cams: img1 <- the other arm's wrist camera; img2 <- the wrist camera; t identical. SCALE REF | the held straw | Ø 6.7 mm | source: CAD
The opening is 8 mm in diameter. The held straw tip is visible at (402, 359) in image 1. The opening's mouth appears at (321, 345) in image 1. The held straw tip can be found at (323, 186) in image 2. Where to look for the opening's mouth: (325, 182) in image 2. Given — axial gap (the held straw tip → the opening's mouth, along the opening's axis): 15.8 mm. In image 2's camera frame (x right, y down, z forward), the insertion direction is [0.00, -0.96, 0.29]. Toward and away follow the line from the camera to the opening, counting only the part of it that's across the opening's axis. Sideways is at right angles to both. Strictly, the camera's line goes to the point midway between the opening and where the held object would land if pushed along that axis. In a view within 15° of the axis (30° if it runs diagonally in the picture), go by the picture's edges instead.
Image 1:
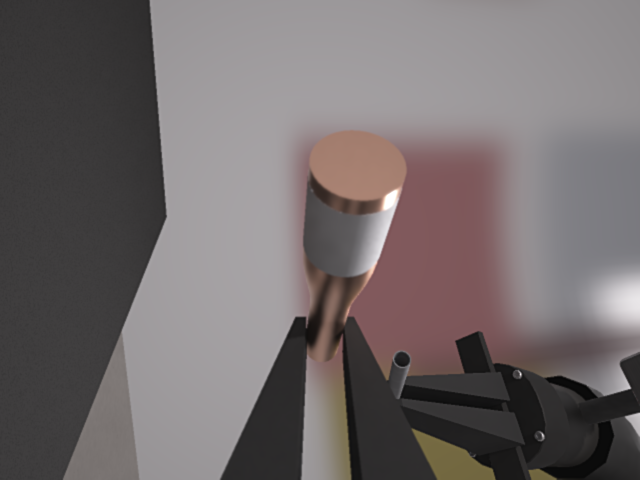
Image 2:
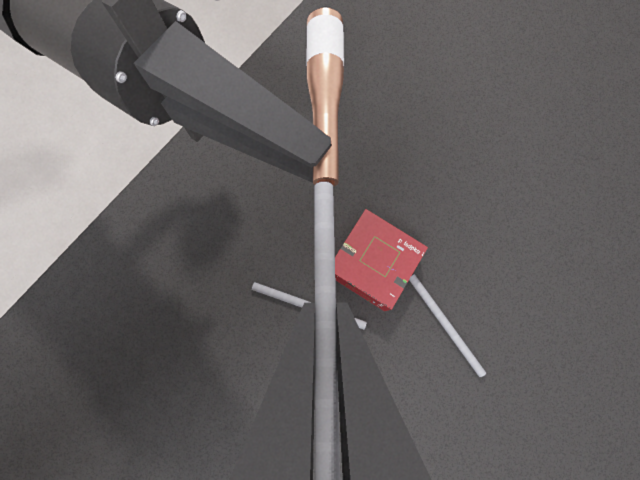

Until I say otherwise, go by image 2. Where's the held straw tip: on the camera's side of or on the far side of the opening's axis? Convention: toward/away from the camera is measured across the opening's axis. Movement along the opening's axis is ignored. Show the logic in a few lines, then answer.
Image 2: tip at (323, 186), opening at (325, 182)
Image 1: tip at (402, 359), opening at (321, 345)
Let g be the gap along the axis, d the offset away from image 2's camera, and s the offset to the right in image 2
s ≈ -0.9 mm
In image 2 it looks 1.6 mm out along the axis: 0.91 g + 0.41 d = 1.6
In image 1 it looks 30.5 mm across the axis (right is positive): -0.96 d - 0.28 s = 30.5
Solving: g = 16.0 mm, d = -31.5 mm
=> Camera's side
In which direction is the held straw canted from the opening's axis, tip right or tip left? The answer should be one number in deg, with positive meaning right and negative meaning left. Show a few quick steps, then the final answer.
Tip at (323, 186)
50 mm back along its center line: (325, 323)
If it were straight, that would be at (324, 327)
The difference has a component of 1.5 px right
At about 3.12 px/mm, that's 1.5 / 3.12 = 0.5 mm
Its rear end leans asin(0.5 / 50) = 1° that way, so its tip points left
=> -1
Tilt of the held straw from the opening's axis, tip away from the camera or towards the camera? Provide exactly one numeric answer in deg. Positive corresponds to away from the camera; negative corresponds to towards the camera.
8
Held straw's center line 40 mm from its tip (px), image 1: (394, 389)
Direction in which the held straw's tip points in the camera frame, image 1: [-0.06, -0.56, -0.83]
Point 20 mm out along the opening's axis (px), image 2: (326, 225)
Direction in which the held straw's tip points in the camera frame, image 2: [-0.01, -0.91, 0.42]
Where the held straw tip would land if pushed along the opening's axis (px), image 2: (323, 147)
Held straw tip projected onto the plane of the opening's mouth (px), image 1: (412, 342)
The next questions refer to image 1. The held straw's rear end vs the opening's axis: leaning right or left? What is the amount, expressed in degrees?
Right, 7°
